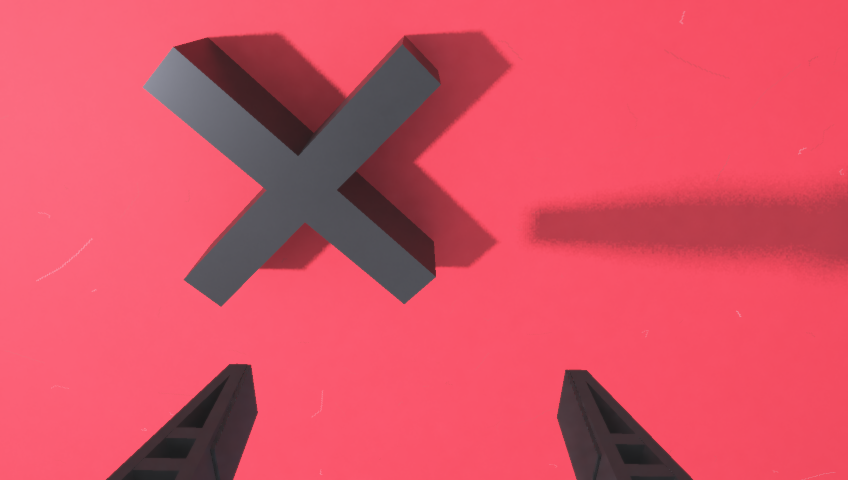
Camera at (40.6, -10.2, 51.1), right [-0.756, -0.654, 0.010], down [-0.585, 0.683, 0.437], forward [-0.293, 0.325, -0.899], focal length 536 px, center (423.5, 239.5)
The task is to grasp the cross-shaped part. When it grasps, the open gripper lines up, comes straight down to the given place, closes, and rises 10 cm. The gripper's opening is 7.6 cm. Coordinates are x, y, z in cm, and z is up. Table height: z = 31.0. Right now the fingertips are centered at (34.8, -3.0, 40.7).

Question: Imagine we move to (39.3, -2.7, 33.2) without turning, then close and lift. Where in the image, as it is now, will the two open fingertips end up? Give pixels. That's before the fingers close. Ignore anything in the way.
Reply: (199, 183) and (415, 188)

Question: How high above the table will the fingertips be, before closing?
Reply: 2.2 cm

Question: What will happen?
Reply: It's held firmly, and lifts cleanly.

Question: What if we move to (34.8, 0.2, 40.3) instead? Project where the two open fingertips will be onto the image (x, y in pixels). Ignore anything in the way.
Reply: (194, 447) and (470, 450)

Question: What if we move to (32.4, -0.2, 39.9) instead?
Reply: (279, 468) and (539, 471)

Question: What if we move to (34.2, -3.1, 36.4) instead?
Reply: (307, 304) and (542, 308)

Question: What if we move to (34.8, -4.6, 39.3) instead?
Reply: (301, 317) and (589, 323)
